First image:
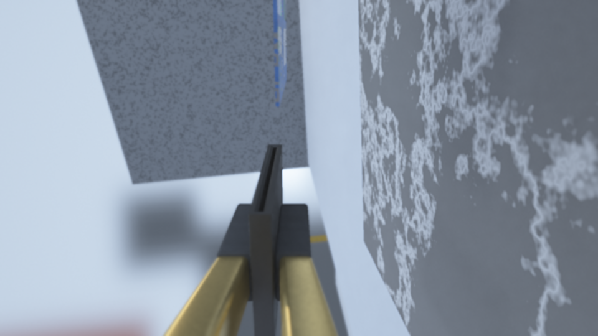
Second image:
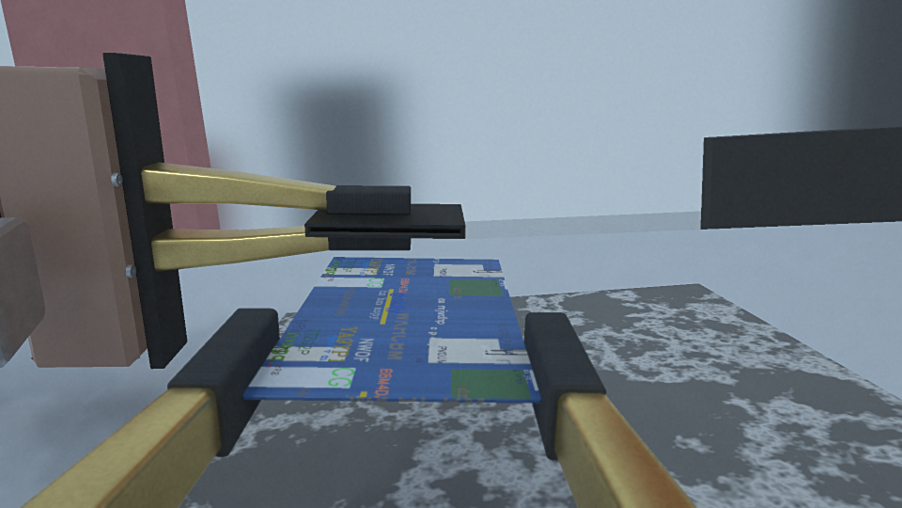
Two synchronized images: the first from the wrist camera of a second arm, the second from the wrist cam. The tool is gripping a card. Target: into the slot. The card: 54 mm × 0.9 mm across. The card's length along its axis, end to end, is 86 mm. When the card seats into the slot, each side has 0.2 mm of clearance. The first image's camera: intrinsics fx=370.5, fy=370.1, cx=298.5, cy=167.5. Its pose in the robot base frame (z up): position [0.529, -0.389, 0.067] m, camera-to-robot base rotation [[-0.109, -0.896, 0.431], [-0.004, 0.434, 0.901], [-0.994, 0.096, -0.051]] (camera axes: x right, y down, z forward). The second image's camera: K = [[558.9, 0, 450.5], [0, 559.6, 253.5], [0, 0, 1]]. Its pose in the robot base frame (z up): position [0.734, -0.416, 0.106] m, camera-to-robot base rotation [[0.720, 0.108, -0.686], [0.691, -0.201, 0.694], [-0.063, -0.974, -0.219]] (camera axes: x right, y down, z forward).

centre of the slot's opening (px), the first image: (269, 170)
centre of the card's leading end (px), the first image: (282, 90)
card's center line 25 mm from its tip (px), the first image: (280, 1)
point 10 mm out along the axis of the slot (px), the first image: (268, 137)
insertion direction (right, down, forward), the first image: [0.00, 0.94, 0.33]
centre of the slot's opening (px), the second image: (385, 231)
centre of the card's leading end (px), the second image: (416, 259)
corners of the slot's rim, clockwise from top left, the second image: (312, 228), (457, 230), (457, 233), (313, 232)
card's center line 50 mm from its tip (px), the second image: (405, 320)
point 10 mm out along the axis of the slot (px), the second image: (383, 238)
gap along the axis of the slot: 22 mm
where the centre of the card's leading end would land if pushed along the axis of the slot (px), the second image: (418, 241)
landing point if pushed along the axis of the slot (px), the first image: (283, 158)
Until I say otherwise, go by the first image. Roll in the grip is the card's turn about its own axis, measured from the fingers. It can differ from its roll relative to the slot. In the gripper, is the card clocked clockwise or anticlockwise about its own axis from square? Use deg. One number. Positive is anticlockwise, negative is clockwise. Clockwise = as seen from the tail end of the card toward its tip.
0
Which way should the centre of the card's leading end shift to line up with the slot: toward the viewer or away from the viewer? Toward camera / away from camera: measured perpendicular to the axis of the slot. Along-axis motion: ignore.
toward
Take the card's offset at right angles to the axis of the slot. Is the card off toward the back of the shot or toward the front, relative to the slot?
Toward the back
